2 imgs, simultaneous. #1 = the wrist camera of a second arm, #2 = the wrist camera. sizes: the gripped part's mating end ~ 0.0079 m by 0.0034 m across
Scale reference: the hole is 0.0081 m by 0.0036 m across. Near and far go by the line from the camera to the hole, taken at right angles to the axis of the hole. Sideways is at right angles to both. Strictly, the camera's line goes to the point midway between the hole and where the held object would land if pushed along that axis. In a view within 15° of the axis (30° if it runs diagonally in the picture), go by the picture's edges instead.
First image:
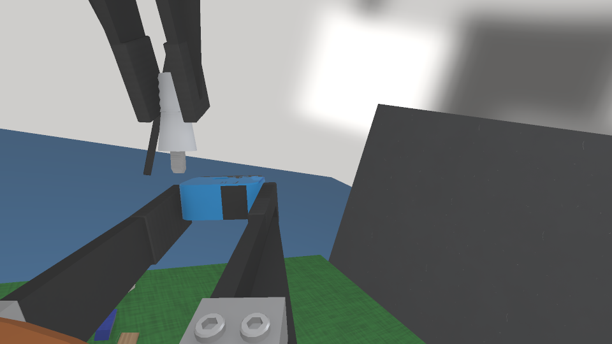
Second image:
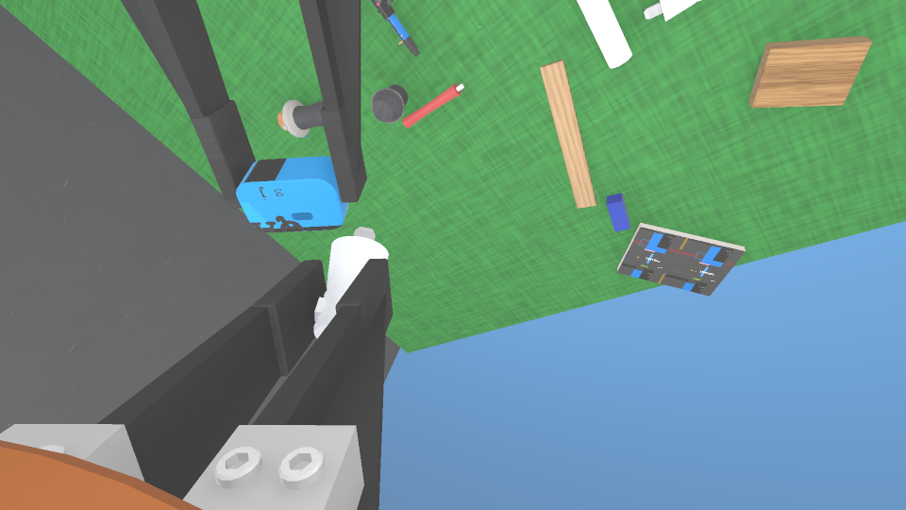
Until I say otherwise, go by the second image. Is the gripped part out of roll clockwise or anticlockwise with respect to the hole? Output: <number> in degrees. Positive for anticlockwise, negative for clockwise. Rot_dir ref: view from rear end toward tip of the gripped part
-16
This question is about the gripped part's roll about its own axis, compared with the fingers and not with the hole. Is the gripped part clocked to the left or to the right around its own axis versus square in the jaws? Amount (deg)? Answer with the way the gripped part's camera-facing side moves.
right, 16°
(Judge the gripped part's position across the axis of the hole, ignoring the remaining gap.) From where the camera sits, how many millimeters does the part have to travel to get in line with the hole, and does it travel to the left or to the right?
23.8 mm, to the left
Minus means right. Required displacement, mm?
23.8 mm
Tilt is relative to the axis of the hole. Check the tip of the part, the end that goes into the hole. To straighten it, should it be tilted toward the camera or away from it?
Away from it
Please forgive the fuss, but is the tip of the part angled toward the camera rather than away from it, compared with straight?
Yes
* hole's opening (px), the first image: (220, 178)
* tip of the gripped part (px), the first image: (178, 172)
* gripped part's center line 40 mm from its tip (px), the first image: (174, 93)
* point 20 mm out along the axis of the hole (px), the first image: (217, 137)
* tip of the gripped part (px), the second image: (365, 230)
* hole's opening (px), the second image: (302, 216)
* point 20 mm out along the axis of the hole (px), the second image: (287, 252)
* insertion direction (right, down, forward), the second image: [-0.01, -0.69, 0.72]
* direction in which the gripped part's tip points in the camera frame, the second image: [0.03, -0.70, 0.71]
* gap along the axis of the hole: 2.4 mm
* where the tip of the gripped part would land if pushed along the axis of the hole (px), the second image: (366, 226)
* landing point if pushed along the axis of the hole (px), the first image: (179, 177)
